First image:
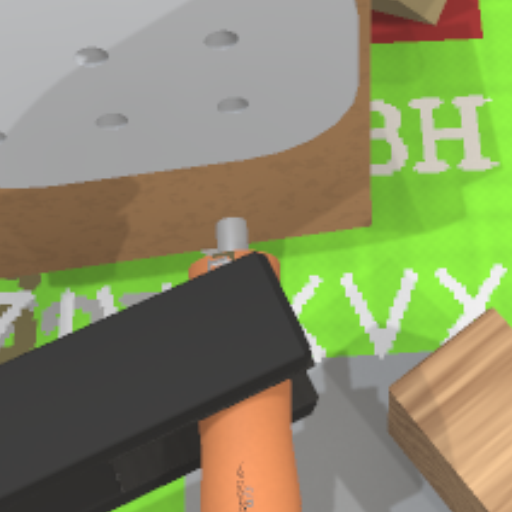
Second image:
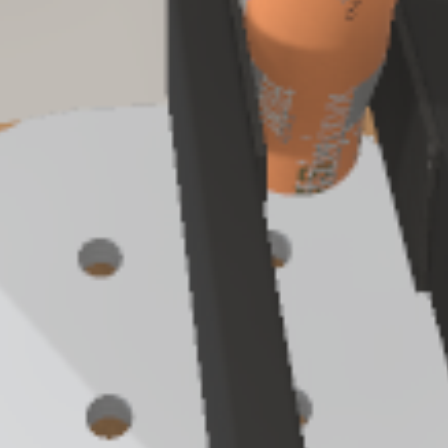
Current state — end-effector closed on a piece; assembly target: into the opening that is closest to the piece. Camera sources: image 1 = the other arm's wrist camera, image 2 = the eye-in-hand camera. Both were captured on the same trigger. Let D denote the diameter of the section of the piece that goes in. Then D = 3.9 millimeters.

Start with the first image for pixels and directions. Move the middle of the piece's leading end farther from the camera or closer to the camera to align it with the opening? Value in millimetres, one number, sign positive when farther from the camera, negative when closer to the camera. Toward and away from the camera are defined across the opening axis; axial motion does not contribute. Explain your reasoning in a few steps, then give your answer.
The first image: tip at (231, 223), opening at (232, 105)
The second image: tip at (284, 171), opening at (269, 249)
Let g be the gap along the axis, d the offset away from the first image's camera, and s the offset to the right in the first image
s ≈ -1.9 mm
In the first image it looks 14.9 mm out along the axis: 0.86 g + 0.51 d = 14.9
In the second image it looks 0.5 mm across the axis (right is positive): 0.99 d - 0.17 s = 0.5
Solving: g = 17.2 mm, d = 0.2 mm
Final answer: -0.2
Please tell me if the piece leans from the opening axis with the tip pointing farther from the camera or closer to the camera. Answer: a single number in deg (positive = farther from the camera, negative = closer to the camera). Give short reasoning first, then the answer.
Tip at (231, 223)
30 mm back along its center line: (248, 460)
If it were straight, that would be at (255, 456)
The difference has a component of 3.1 px farther from the camera
At about 2.55 px/mm, that's 3.1 / 2.55 = 1.2 mm
Its rear end leans asin(1.2 / 30) = 2° that way, so its tip points closer to the camera
Final answer: -2
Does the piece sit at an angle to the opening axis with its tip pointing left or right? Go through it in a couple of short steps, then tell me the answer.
Tip at (231, 223)
30 mm back along its center line: (248, 460)
If it were straight, that would be at (255, 456)
The difference has a component of 8.3 px left
At about 8.68 px/mm, that's 8.3 / 8.68 = 1.0 mm
Its rear end leans asin(1.0 / 30) = 2° that way, so its tip points right
Final answer: Right
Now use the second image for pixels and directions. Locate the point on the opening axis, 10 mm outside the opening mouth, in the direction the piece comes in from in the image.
(276, 195)
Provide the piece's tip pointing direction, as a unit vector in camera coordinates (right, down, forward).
[-0.01, 0.57, 0.82]
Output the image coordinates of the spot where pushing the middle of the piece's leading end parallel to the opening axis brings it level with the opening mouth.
(273, 266)
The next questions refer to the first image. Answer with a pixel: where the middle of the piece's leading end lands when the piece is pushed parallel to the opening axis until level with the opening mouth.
(218, 107)
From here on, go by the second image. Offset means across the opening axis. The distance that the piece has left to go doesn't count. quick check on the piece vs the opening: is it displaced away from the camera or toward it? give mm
toward the camera, 1.8 mm
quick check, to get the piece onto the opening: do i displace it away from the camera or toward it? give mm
away from the camera, 1.8 mm
